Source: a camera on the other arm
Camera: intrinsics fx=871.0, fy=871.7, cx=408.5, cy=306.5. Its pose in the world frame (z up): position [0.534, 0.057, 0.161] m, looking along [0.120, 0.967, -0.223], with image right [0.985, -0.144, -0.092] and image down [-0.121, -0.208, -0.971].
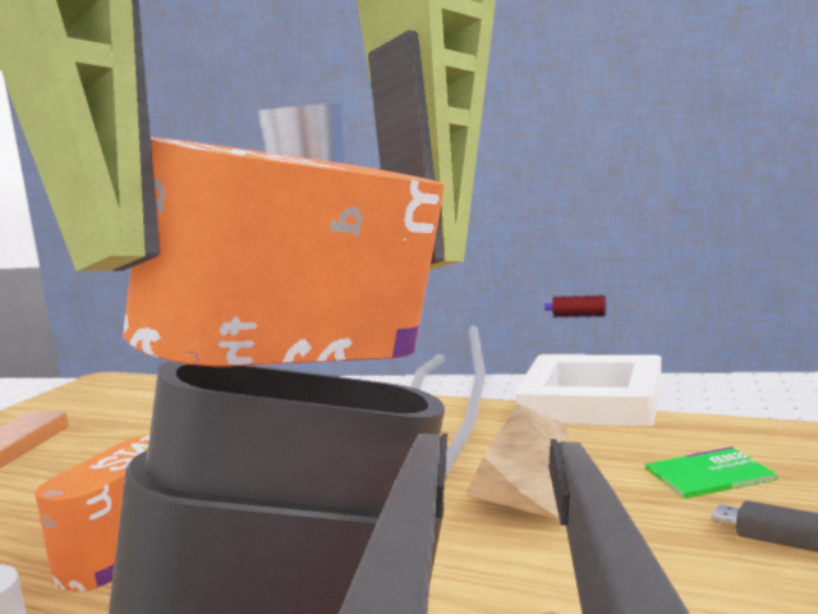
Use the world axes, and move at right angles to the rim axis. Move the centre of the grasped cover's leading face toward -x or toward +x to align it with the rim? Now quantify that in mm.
+x, 4.5 mm
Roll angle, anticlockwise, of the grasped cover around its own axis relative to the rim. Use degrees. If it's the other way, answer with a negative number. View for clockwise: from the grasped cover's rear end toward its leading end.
33
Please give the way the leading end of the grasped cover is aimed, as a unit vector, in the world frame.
[-0.26, 0.00, -0.96]
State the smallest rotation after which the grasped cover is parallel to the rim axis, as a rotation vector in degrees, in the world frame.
[0, 0, 0]
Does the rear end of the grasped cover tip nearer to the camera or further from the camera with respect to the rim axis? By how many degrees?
0°
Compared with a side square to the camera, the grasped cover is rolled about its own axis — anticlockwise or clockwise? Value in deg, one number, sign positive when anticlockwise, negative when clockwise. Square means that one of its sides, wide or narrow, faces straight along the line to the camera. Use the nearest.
35
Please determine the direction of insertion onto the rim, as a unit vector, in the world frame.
[-0.26, 0.00, -0.96]
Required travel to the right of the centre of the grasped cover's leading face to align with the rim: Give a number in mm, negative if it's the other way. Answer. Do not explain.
4.7
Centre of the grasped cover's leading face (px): (280, 342)
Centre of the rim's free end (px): (304, 387)
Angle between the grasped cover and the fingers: 23°
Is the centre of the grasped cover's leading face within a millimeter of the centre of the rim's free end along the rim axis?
No
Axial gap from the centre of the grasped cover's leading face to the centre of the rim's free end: 6.4 mm
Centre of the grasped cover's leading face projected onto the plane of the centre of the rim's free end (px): (274, 382)
